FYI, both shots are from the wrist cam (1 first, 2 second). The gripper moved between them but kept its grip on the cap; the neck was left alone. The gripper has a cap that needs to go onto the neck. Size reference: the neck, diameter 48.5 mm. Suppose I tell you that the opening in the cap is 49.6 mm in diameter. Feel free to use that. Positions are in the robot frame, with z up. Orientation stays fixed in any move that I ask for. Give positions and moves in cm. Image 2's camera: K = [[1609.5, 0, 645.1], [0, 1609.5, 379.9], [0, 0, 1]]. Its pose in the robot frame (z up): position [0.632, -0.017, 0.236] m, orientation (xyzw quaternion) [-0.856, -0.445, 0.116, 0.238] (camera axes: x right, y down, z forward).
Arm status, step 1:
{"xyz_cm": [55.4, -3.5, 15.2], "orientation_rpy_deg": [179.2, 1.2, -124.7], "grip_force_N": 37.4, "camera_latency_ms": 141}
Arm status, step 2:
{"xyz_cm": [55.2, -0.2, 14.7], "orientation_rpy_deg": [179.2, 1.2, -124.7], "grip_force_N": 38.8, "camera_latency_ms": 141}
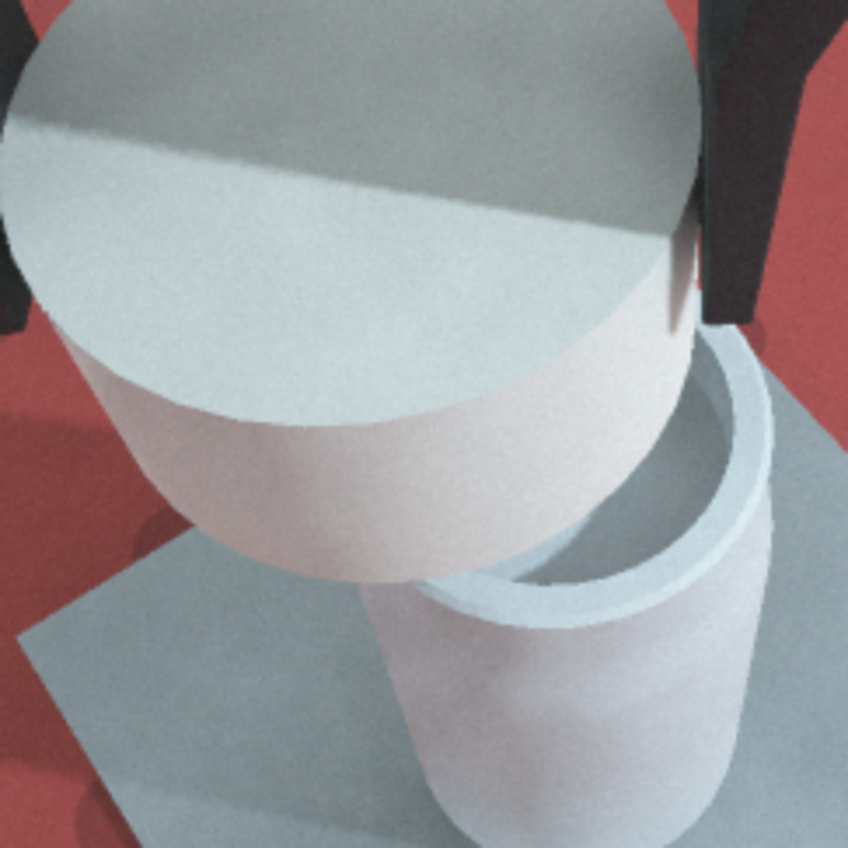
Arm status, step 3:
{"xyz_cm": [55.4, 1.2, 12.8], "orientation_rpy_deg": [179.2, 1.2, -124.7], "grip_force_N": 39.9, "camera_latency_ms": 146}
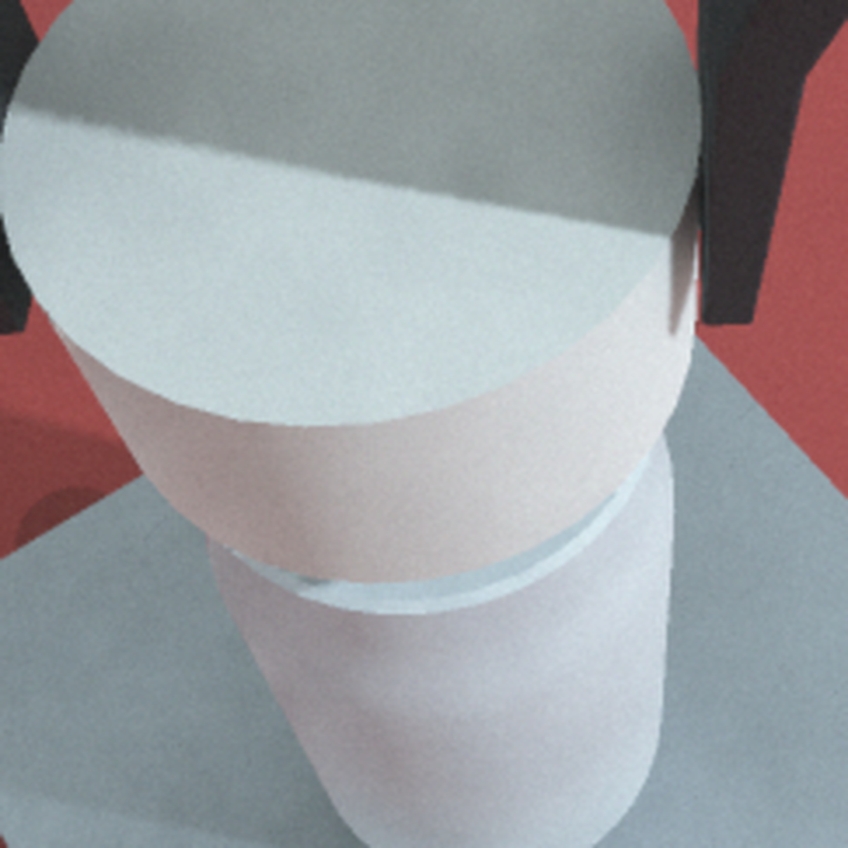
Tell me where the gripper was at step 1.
[55.4, -3.5, 15.2]

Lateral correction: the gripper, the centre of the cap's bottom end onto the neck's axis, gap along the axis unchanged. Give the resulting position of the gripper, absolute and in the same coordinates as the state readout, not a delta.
[55.4, 1.2, 12.8]

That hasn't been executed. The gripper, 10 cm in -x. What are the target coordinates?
[45.4, 1.2, 12.8]
